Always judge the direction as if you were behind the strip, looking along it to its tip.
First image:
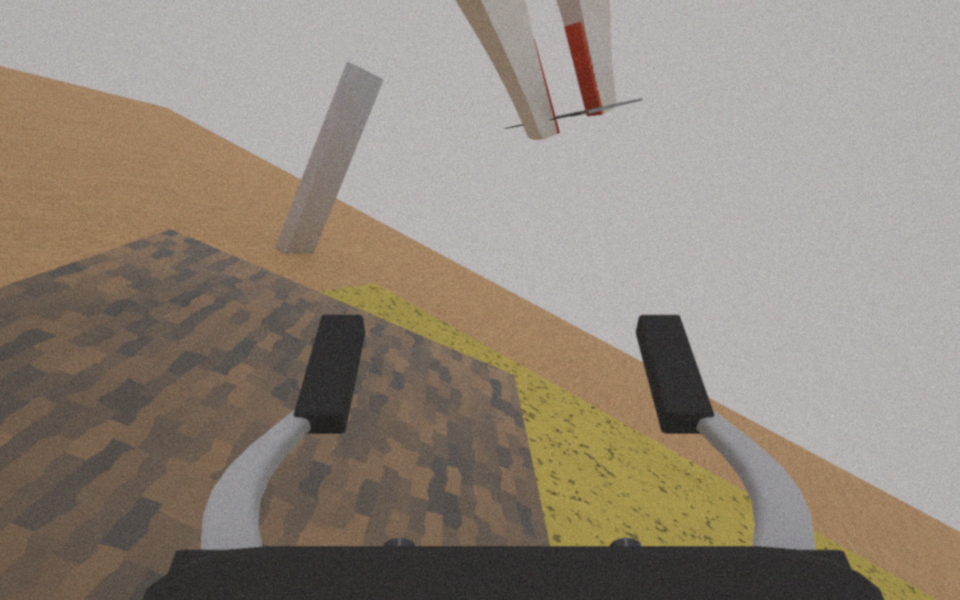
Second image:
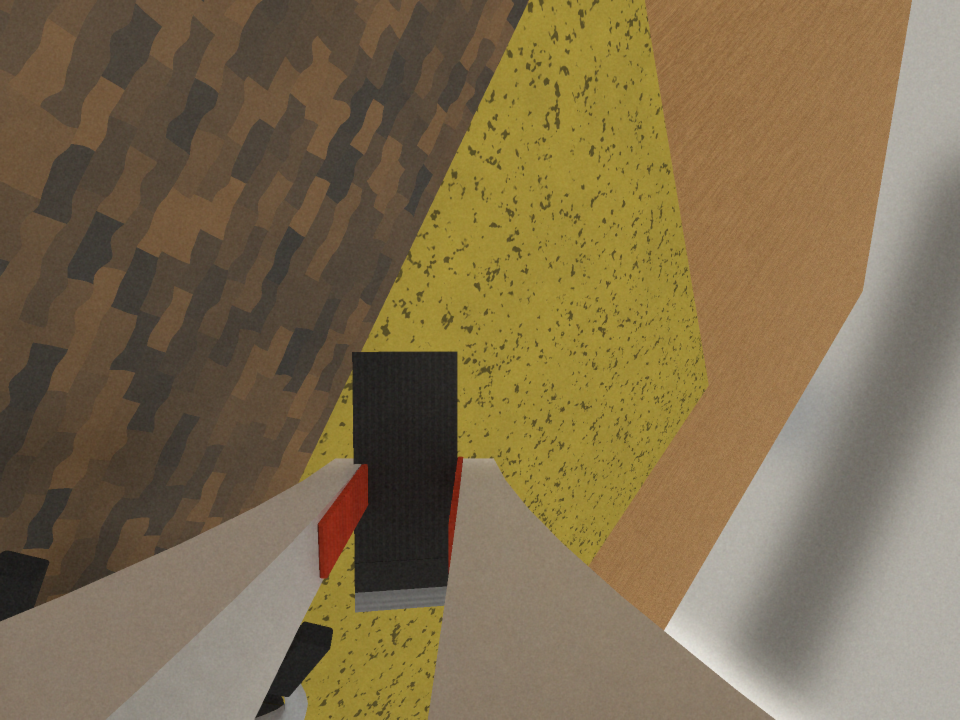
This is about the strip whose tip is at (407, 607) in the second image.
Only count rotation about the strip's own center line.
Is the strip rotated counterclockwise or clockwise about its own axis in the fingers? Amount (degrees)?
counterclockwise, 8°
